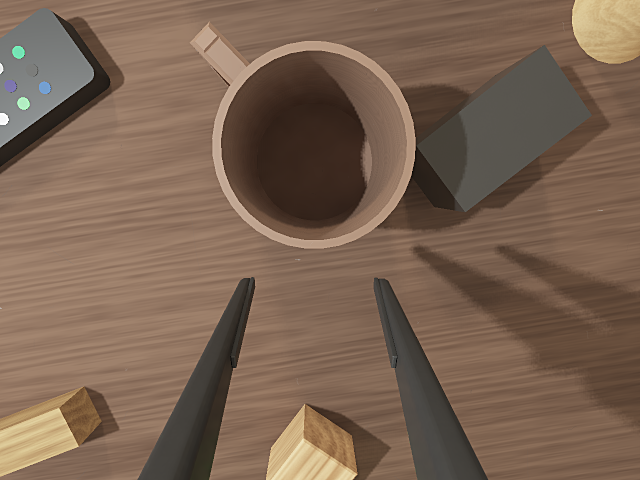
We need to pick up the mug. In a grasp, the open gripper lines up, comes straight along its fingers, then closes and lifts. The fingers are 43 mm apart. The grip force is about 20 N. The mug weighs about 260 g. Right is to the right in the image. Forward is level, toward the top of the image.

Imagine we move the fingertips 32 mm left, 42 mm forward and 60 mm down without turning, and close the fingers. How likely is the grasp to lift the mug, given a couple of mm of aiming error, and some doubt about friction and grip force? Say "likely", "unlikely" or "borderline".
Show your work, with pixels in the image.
Open fingertips: (206, 171) and (293, 172)
Their height above the table: 66 mm
Way in: clear.
The fingers overlap it by 41 mm from their tips.
Width at the pads: 13 mm
Once gripped, the pads press on it about 10° from head-on.
Weight: about 260 g
Center of mass: (306, 150)
The pads can hold that.
Answer: likely
